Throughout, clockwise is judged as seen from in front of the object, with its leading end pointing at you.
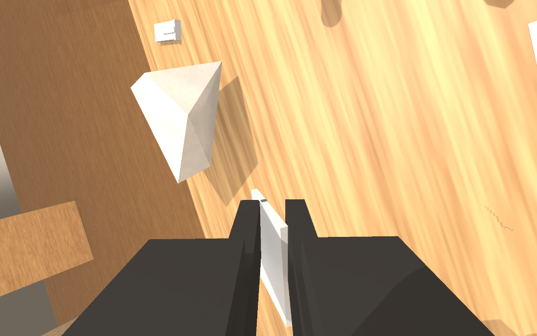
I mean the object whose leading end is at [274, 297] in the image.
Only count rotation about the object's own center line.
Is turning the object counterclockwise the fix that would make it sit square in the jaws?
yes
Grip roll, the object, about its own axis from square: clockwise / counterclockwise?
clockwise
